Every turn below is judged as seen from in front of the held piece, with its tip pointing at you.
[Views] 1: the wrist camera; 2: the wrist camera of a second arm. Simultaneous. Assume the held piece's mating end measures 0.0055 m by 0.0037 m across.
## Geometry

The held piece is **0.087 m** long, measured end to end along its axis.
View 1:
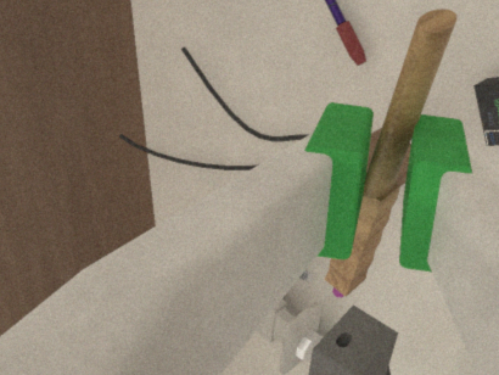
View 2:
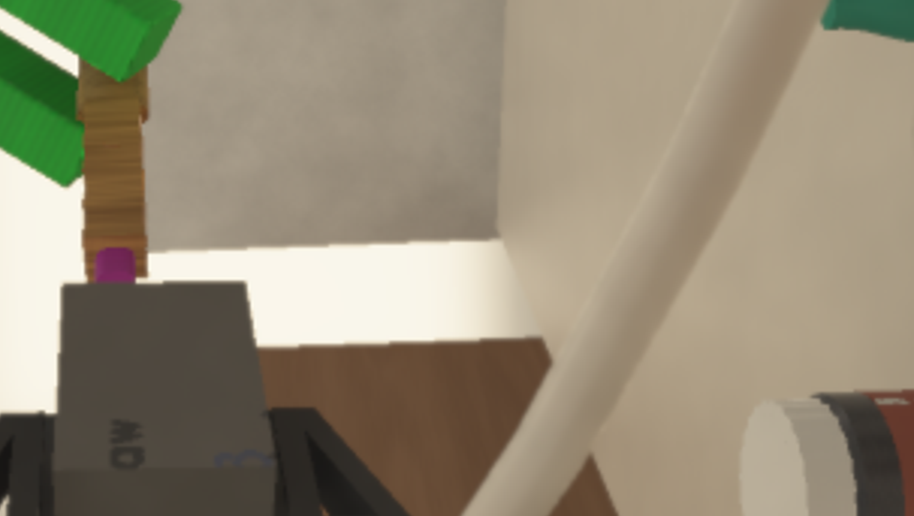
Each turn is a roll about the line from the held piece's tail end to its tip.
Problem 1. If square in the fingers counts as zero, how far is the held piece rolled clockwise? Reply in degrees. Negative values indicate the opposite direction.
-31

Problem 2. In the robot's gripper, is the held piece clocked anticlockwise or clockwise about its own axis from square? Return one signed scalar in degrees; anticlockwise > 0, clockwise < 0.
31
